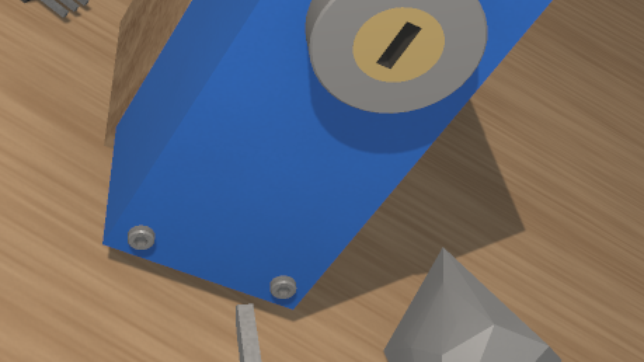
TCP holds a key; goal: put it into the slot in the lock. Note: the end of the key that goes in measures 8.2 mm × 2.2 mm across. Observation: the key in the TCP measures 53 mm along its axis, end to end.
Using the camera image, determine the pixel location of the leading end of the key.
(242, 312)
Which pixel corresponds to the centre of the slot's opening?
(398, 45)
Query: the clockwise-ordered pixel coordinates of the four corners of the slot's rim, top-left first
(406, 21), (422, 28), (390, 69), (375, 62)
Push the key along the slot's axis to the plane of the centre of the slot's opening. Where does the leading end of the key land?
(235, 182)
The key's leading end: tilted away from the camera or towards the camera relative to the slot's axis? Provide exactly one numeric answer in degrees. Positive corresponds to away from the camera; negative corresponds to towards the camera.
10
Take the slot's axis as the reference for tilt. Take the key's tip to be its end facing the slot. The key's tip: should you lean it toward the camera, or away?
toward
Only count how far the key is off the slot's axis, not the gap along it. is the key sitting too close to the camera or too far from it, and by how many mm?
too far from the camera, 23.0 mm
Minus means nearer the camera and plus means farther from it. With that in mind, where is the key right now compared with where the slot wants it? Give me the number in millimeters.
+23.0 mm
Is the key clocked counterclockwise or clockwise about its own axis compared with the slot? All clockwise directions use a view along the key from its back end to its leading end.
counterclockwise
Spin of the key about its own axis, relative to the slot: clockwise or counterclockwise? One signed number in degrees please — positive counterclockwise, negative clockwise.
27
